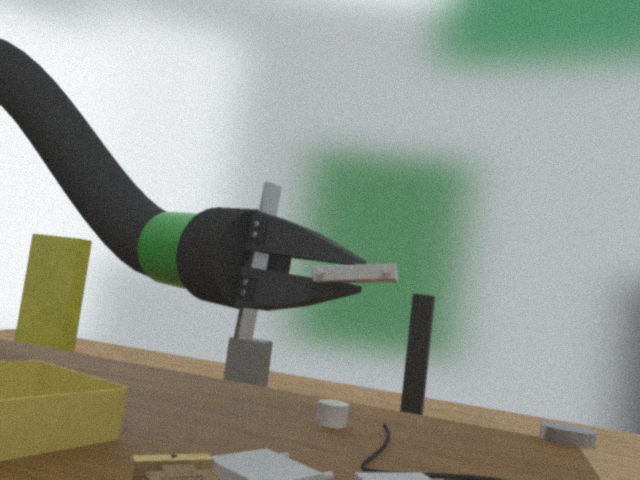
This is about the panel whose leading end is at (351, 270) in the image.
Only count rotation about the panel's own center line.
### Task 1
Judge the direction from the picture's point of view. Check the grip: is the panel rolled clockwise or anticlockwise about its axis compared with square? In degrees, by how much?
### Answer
Anticlockwise, 11.3°
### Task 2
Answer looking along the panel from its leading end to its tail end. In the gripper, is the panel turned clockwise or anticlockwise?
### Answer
Anticlockwise
